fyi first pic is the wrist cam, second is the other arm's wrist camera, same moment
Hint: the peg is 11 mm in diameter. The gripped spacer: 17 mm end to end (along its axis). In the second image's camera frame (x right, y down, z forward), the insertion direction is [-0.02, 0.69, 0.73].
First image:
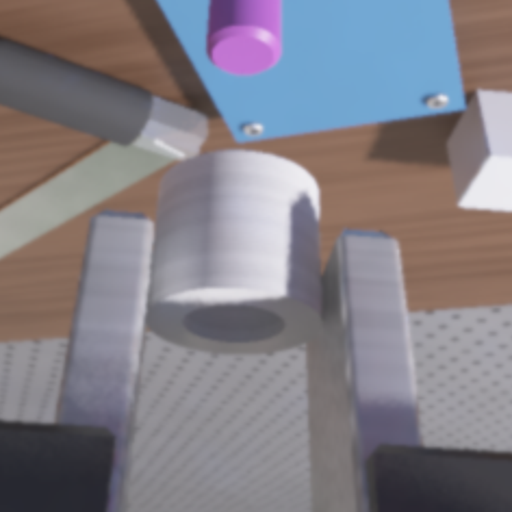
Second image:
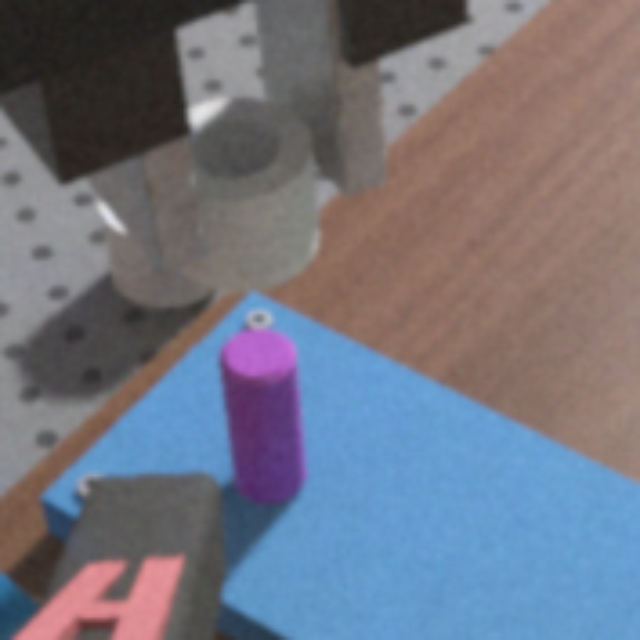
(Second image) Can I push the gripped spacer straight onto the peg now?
Yes. It's lined up and straight, so push it straight on.
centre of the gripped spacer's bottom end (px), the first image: [238, 191]
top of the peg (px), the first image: [243, 56]
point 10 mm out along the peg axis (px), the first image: [241, 112]
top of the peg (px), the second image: [256, 352]
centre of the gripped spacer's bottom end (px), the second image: [244, 241]
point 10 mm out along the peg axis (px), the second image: [251, 303]
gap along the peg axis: 2.20 cm
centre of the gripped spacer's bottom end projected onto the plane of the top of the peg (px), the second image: [257, 352]
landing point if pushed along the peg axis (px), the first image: [243, 56]
